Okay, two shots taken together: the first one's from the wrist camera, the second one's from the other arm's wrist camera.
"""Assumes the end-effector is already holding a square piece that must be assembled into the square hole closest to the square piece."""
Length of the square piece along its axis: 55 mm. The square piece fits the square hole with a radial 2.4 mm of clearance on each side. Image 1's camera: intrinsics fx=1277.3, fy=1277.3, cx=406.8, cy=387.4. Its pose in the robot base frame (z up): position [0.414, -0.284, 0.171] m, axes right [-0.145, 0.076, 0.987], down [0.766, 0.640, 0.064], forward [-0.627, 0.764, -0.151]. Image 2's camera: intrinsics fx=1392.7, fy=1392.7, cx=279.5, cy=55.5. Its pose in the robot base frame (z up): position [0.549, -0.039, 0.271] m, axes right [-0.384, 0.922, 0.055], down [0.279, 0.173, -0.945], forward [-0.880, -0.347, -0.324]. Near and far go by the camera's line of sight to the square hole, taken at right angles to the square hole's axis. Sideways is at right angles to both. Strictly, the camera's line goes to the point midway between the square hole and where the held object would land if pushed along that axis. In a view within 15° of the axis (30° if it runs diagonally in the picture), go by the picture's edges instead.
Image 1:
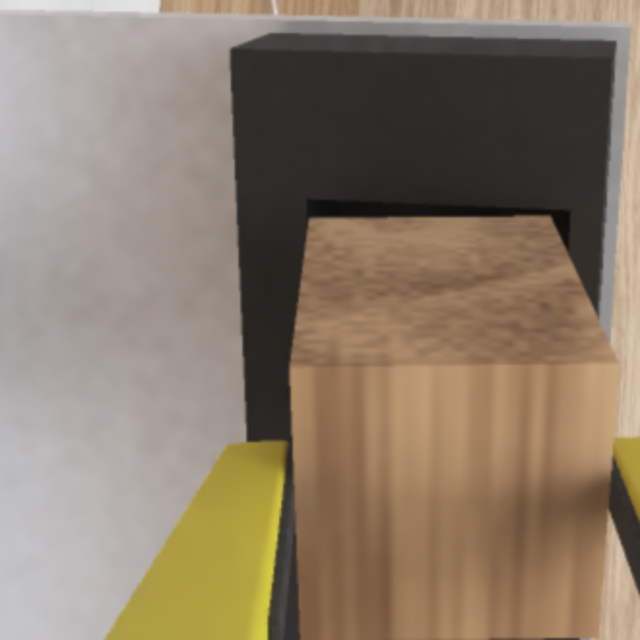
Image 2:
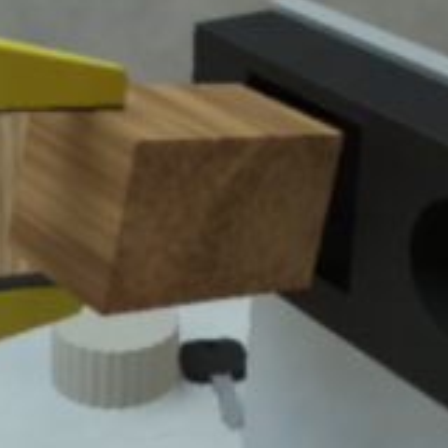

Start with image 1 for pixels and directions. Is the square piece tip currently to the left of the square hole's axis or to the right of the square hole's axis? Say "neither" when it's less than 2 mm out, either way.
neither
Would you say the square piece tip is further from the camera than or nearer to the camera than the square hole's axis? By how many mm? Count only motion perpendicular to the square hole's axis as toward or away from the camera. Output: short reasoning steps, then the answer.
Image 1: tip at (429, 329), square hole at (434, 331)
Image 2: tip at (272, 182), square hole at (296, 180)
Let g be the gap along the axis, d the offset away from image 1's camera, and s the offset to the right in image 1
s ≈ -0.9 mm
In image 1 it looks 0.2 mm out along the axis: 0.34 g + 0.94 d + 0.01 s = 0.2
In image 2 it looks 5.3 mm out along the axis: 0.81 g - 0.35 d - 0.47 s = 5.3
Solving: g = 5.3 mm, d = -1.7 mm
=> Nearer, 1.7 mm
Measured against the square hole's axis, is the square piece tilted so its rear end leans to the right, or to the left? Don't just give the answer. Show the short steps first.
Tip at (429, 329)
50 mm back along its center line: (449, 489)
If it were straight, that would be at (364, 466)
The difference has a component of 87.2 px to the right
At about 8.72 px/mm, that's 87.2 / 8.72 = 10.0 mm
Its rear end leans asin(10.0 / 50) = 12° that way, so its tip points to the left
=> Right
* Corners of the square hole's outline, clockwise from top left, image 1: (306, 198), (570, 210), (557, 457), (312, 440)
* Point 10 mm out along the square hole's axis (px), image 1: (425, 352)
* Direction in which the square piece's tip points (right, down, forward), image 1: [-0.03, -0.41, 0.91]
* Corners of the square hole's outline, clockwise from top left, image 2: (247, 69), (362, 126), (349, 297), (239, 227)
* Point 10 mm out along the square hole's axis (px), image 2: (261, 190)
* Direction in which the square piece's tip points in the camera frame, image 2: [0.73, 0.01, 0.69]
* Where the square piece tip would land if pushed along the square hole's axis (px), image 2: (291, 177)
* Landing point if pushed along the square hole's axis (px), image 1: (434, 318)
